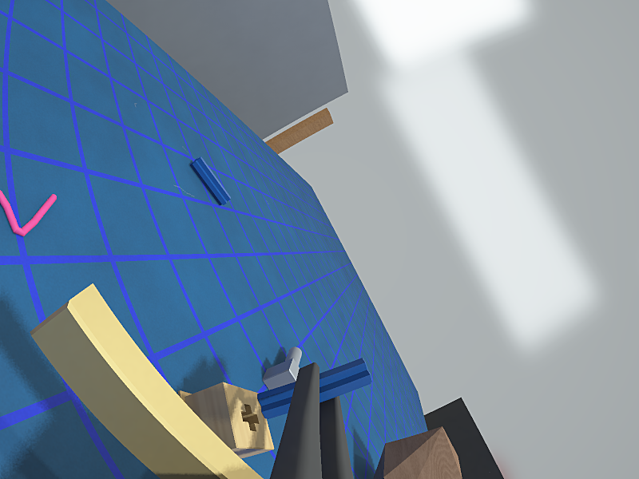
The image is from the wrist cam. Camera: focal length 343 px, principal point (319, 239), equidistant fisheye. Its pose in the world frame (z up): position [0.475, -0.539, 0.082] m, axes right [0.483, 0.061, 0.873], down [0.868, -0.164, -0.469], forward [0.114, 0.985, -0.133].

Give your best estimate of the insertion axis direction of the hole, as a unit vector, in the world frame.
[0.00, 0.00, -1.00]

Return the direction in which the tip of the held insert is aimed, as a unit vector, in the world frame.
[-0.20, -0.24, -0.95]

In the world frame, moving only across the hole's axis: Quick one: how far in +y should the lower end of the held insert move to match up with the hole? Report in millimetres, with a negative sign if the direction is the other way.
-0.1

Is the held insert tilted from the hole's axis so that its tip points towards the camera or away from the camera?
towards

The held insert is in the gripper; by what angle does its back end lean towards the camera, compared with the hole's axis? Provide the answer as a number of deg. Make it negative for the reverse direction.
-18

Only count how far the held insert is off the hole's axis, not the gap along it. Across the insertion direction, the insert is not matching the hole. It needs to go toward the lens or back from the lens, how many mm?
Back from the lens, 1.1 mm.

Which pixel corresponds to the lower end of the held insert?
(262, 406)

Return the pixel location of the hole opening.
(250, 417)

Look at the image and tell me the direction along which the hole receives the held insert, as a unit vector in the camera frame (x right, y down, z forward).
[-0.87, 0.47, 0.13]

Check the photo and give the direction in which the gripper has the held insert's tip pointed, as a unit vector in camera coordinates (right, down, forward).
[-0.94, 0.31, -0.13]

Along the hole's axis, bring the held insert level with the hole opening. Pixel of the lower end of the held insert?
(246, 412)
